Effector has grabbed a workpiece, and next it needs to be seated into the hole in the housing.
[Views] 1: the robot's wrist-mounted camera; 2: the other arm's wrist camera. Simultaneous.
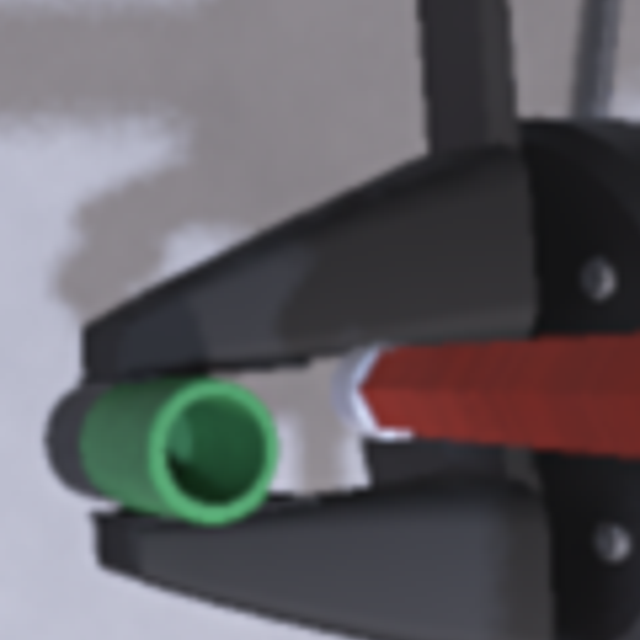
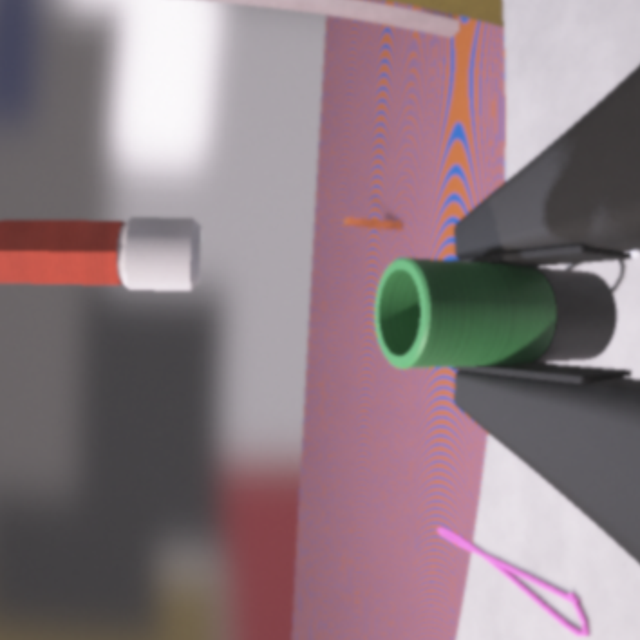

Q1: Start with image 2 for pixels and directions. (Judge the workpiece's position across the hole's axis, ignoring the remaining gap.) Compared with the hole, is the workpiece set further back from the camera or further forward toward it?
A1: Further forward
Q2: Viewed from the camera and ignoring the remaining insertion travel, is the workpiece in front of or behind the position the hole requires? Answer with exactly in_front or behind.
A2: in_front
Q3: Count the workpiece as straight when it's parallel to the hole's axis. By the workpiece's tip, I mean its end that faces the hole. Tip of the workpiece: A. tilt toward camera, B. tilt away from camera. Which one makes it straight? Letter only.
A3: B
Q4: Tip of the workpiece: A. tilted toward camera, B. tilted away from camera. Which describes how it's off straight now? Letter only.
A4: A
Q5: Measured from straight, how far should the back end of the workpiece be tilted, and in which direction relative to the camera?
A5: 11°, toward the camera
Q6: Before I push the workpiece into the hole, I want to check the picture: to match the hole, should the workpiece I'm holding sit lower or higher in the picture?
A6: lower
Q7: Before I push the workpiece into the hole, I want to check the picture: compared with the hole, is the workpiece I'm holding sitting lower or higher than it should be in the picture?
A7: higher
